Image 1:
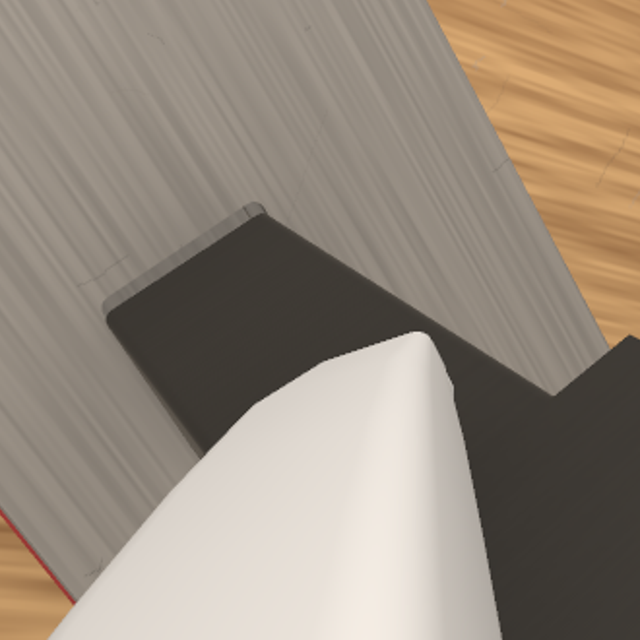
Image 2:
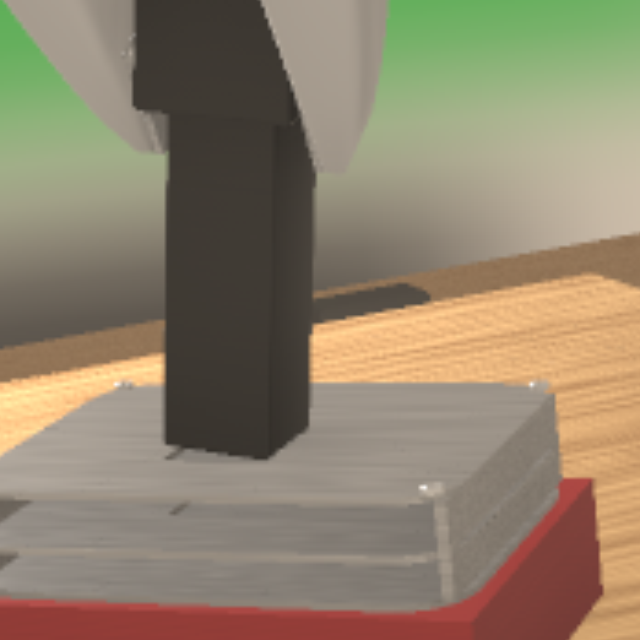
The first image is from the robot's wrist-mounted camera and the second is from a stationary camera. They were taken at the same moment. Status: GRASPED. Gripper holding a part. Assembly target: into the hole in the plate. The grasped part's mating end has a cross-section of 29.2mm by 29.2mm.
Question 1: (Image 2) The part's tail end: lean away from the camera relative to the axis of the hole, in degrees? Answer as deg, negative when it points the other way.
-4

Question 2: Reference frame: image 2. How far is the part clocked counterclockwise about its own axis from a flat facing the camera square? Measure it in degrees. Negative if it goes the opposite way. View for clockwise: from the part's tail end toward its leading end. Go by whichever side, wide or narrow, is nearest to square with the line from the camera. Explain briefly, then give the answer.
Across its leading end, its midline runs from [188, 428] to [286, 444]
Square to the camera, that would run from [183, 435] to [290, 437]
So it's rolled about 23° clockwise
Final answer: -23

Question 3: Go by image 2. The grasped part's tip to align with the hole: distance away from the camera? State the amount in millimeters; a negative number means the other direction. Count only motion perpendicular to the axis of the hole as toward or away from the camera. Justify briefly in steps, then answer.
Image 2: leading end at [237, 436], hole at [237, 443]
Image 1: leading end at [229, 331], hole at [228, 323]
Let g be the gap along the axis, d the offset away from image 2's camera, and s the offset to the right in image 2
s ≈ 0.0 mm
In image 2 it looks 1.8 mm out along the axis: 0.96 g + 0.27 d = 1.8
In image 1 it looks 1.0 mm across the axis (down is positive): -0.99 d - 0.1 s = 1.0
Solving: g = 2.2 mm, d = -1.0 mm
Final answer: +1.0

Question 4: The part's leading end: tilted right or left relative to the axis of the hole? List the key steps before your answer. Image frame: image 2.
Leading end at [237, 436]
50 mm back along its center line: [240, 246]
If it were straight, that would be at [216, 244]
The difference has a component of 23.5 px right
At about 3.98 px/mm, that's 23.5 / 3.98 = 5.9 mm
Its tail end leans asin(5.9 / 50) = 7° that way, so its leading end points left
Final answer: Left
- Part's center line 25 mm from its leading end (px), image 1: [287, 387]
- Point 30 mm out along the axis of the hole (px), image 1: [287, 366]
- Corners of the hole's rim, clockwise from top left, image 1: [96, 304], [257, 197], [346, 339], [200, 450]
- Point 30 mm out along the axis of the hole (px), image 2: [225, 329]
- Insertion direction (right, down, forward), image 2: [0.10, 0.99, 0.14]
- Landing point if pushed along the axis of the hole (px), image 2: [237, 444]
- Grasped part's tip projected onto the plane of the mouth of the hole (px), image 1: [225, 328]

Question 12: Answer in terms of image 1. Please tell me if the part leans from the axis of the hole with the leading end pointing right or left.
Left

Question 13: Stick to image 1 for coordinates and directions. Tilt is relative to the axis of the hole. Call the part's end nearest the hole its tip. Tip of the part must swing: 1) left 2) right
2
